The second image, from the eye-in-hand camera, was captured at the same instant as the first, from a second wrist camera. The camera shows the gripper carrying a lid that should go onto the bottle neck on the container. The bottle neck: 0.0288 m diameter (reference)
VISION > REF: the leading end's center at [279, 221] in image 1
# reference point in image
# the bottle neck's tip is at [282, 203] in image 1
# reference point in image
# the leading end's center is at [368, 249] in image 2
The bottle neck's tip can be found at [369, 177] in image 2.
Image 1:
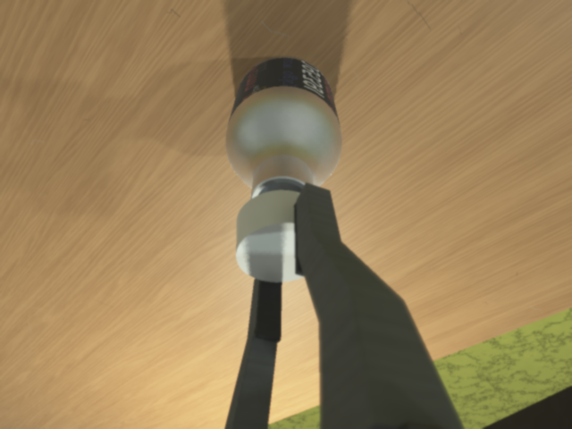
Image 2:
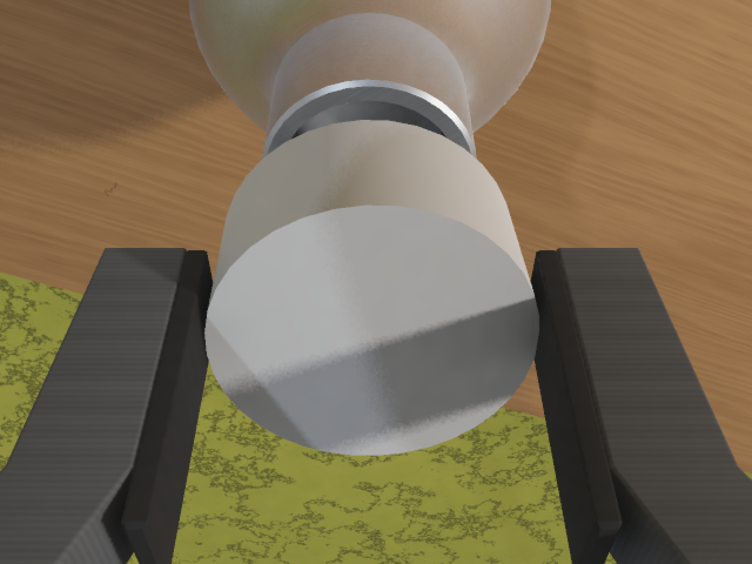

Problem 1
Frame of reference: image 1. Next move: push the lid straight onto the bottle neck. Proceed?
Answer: No. Swing the lid's rear end 6° left and 4° to the near side, pivoting on its leading end. Shift the lid 1 mm right. Then push it straight on.
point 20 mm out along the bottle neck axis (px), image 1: [282, 235]
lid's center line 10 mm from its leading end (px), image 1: [281, 240]
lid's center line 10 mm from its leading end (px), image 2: [370, 300]
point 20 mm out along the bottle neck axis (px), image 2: [368, 283]
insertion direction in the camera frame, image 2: [0.00, -0.71, 0.71]
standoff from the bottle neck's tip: 13 mm
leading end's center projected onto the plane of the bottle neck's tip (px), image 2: [368, 186]
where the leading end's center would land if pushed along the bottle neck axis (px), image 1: [279, 202]
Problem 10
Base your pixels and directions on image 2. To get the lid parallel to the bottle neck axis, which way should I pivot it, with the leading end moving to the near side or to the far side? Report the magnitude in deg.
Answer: 7° to the near side
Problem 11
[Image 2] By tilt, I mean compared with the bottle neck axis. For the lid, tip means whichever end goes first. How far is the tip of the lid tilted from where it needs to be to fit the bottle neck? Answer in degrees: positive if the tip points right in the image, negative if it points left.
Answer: -2°
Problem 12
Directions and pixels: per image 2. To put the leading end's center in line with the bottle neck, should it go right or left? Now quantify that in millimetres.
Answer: 0 mm
